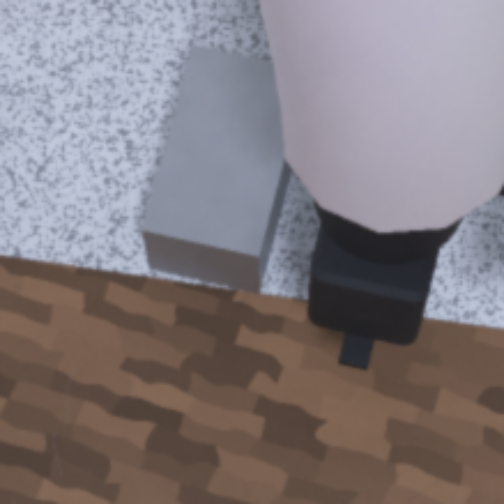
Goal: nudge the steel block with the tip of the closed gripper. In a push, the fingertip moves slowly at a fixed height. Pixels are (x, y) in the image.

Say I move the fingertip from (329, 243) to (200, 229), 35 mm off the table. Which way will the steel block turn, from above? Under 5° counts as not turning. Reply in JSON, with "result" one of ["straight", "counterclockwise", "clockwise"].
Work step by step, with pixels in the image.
In the image, it goes mostly left.
The center of mass is at (227, 171). Projected to the push's height, it's at (226, 157).
The push's line passes below the center of mass.
Pushing left, below the center of mass, turns it clockwise.
Answer: {"result": "clockwise"}
